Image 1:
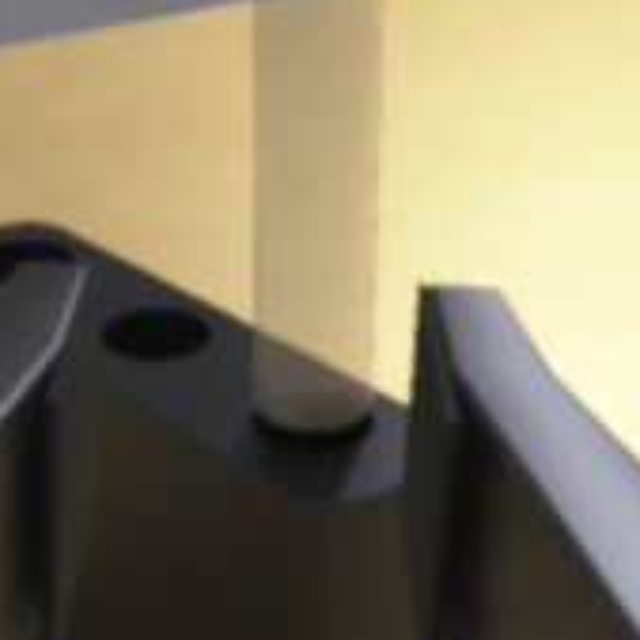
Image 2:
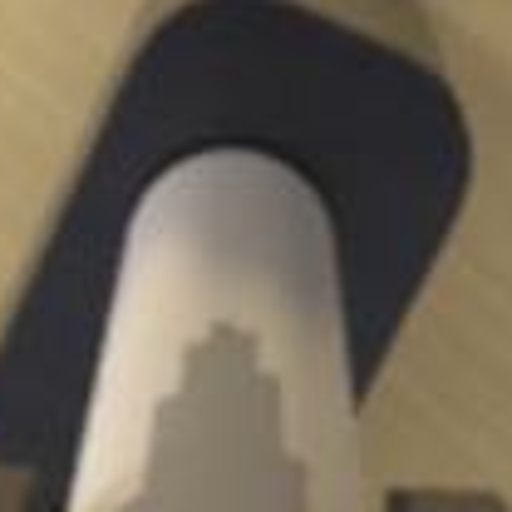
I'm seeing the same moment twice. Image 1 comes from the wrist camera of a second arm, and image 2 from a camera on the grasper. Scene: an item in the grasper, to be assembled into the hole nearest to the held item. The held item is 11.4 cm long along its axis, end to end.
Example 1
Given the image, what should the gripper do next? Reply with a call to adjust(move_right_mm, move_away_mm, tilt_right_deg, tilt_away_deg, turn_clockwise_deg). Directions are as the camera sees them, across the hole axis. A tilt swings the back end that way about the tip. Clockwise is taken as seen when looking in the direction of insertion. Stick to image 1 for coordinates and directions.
adjust(0.0, 0.0, 0, 0, 0)
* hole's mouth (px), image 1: (312, 420)
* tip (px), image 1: (312, 403)
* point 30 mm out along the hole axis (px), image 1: (314, 255)
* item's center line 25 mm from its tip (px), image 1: (314, 265)
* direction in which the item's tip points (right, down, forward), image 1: [0.03, 0.90, 0.44]
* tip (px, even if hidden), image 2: (230, 251)
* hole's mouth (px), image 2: (230, 243)
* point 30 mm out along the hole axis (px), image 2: (226, 323)
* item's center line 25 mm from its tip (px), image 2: (227, 317)
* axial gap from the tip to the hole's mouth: 3 mm
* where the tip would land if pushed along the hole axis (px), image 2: (230, 243)
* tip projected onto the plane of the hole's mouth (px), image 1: (312, 420)
